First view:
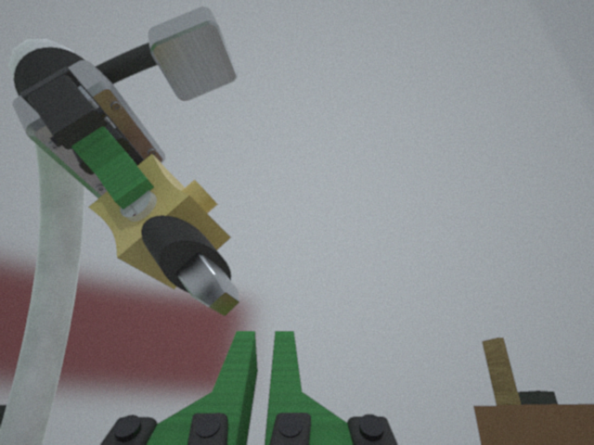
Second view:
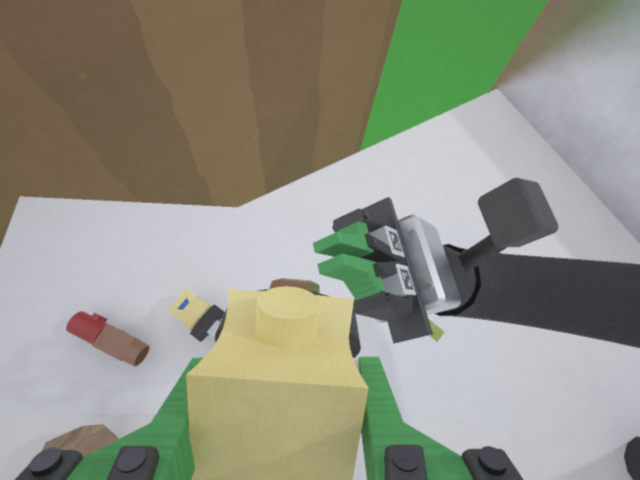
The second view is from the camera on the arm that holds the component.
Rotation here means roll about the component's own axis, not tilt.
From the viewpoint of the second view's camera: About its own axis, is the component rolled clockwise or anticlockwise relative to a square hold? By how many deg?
clockwise, 6°
